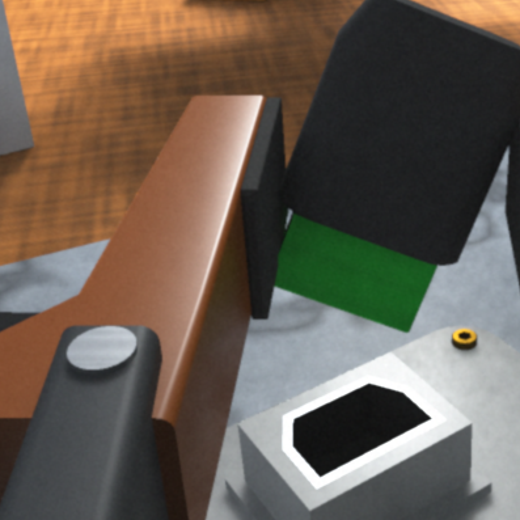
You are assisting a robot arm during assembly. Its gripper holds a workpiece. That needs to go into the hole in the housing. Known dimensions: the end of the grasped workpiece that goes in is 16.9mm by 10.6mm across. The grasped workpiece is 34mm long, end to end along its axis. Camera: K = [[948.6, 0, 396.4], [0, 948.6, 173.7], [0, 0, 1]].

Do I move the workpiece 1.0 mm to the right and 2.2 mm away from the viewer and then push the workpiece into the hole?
Not yet. Swing the workpiece's tail end 24 degrees to the left and 12 degrees toward the viewer, pivoting on its leading end. Twist it 36 degrees anticlockwise, as seen from its tail end. Then make that move, and slide it straight in.
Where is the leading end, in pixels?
[339, 292]
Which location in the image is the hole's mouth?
[354, 423]
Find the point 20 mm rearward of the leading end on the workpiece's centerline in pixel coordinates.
[402, 136]
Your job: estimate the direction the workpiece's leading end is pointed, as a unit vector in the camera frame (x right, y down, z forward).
[-0.37, 0.90, 0.22]
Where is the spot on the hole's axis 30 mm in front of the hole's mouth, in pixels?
[344, 224]
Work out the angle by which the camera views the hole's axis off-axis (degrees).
48
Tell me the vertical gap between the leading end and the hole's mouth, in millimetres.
22.1
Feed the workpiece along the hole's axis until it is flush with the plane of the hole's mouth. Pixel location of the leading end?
[347, 435]
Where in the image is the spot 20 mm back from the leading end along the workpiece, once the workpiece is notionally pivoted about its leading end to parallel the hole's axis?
[330, 138]
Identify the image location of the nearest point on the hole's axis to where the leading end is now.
[347, 281]
